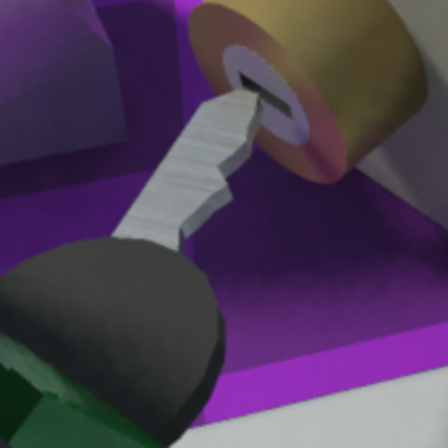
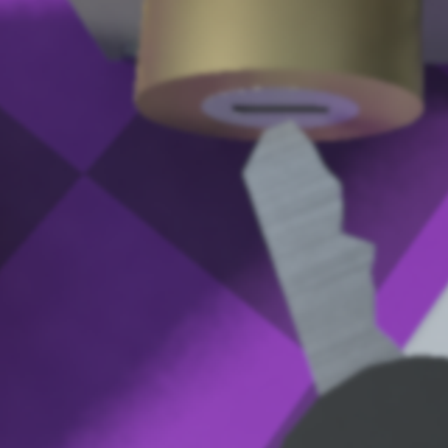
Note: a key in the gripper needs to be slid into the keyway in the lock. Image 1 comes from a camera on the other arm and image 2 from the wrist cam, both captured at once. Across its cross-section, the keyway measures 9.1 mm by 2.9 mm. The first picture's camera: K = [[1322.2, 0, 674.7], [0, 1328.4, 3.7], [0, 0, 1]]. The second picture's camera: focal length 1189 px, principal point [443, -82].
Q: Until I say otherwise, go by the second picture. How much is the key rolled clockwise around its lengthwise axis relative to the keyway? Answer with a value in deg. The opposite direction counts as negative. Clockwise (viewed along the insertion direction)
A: -3

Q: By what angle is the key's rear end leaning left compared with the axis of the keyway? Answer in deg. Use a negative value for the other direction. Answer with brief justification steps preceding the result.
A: Tip at [280, 128]
20 mm back along its center line: [356, 339]
If it were straight, that would be at [270, 357]
The difference has a component of 84.6 px right
At about 11.64 px/mm, that's 84.6 / 11.64 = 7.3 mm
Its rear end leans asin(7.3 / 20) = 21° that way, so its tip points left
=> -21

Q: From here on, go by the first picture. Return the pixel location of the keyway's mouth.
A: [266, 95]

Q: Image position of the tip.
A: [250, 98]

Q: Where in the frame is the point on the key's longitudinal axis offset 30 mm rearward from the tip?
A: [114, 308]

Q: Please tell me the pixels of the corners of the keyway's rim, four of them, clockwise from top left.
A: [238, 70], [290, 105], [294, 121], [242, 86]

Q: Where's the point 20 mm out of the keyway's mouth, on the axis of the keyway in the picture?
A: [129, 201]

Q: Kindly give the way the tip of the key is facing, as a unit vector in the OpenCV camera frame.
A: [0.24, -0.67, 0.70]

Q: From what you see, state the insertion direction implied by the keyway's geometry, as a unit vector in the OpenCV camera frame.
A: [0.58, -0.55, 0.60]

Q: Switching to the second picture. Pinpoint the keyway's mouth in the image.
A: [281, 108]

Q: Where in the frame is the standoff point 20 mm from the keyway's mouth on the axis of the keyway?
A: [271, 332]

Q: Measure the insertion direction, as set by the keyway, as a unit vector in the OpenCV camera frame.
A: [-0.01, -0.92, 0.40]

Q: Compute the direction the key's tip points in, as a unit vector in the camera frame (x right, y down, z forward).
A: [-0.38, -0.86, 0.35]

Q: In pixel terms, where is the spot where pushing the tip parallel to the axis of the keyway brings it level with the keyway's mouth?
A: [281, 105]

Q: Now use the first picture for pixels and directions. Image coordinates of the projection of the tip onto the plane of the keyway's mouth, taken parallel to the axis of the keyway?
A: [264, 88]

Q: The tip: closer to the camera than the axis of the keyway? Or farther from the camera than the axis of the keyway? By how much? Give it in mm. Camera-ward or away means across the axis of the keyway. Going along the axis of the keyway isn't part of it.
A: closer, 1.2 mm

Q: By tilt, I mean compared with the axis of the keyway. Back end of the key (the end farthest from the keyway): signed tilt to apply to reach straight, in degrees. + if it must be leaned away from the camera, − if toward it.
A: 14°

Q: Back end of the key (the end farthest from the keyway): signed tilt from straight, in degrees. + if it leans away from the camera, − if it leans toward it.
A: -14°
